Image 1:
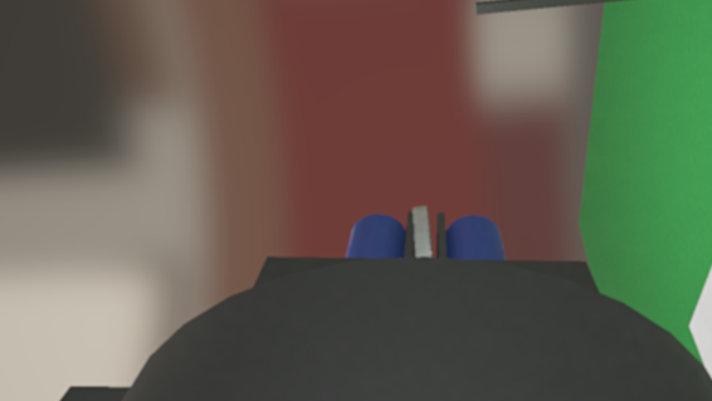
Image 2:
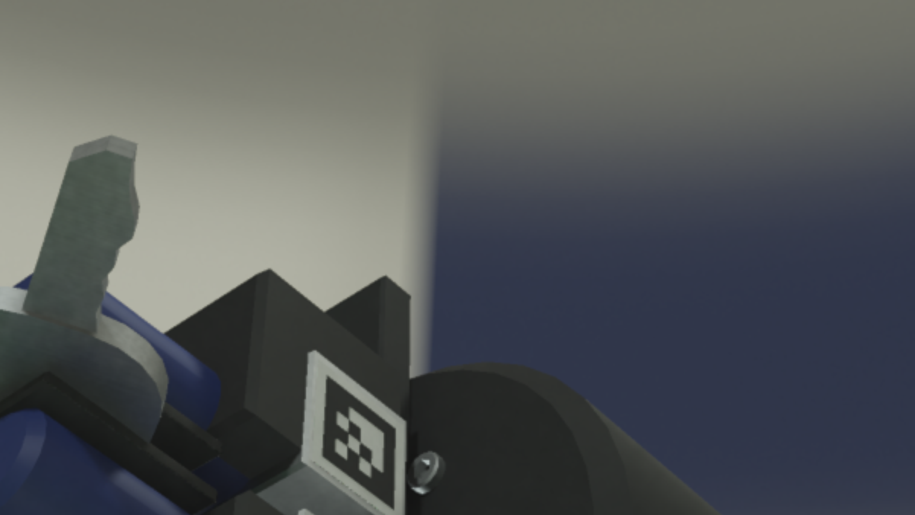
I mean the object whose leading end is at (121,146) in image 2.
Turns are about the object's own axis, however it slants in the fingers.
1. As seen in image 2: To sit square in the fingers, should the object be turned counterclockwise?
Yes
